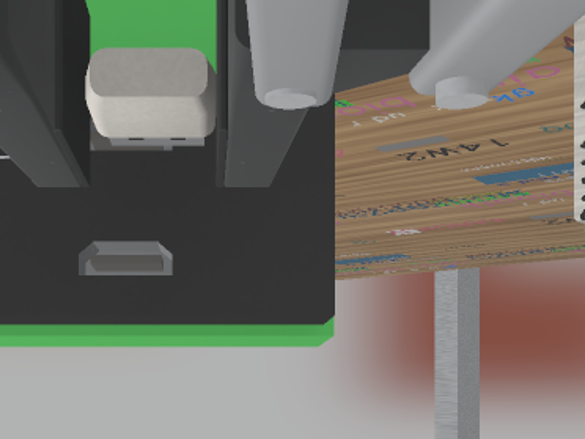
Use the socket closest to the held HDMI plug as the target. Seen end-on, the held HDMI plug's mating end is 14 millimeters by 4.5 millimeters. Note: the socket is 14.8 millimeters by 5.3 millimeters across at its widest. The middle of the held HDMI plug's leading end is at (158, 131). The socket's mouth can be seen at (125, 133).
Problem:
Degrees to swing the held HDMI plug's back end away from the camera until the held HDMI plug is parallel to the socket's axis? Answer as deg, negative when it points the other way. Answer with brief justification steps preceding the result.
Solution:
If it were straight, the held HDMI plug would be seen about 16° from end-on
It's seen about 16° from end-on
Its back end leans 16 - 16 = 0°
Answer: 0

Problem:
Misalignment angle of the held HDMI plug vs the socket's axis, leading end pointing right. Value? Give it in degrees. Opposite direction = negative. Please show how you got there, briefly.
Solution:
Leading end at (158, 131)
20 mm back along its center line: (151, 89)
If it were straight, that would be at (150, 88)
The difference has a component of 1.0 px right
At about 7.61 px/mm, that's 1.0 / 7.61 = 0.1 mm
Its back end leans asin(0.1 / 20) = 0° that way
Answer: 0

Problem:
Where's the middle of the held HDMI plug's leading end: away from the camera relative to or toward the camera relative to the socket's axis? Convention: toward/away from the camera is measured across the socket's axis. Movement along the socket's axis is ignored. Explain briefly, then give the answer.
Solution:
Leading end at (158, 131), socket at (125, 133)
Gap along the axis ≈ 5.8 mm
Pushed straight in, it lands at (160, 141)
Its miss has a component of 16.4 px toward the camera
Scale that way ≈ 6.37 px/mm
Offset = 16.4 / 6.37 = 2.6 mm
Answer: Toward

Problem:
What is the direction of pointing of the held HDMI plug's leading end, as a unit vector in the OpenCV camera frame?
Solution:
[0.00, 0.00, 1.00]

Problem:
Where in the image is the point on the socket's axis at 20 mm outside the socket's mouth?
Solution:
(112, 93)

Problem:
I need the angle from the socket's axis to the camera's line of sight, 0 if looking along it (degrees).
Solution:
16°

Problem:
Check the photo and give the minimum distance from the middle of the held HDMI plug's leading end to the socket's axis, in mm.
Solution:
5.6 mm
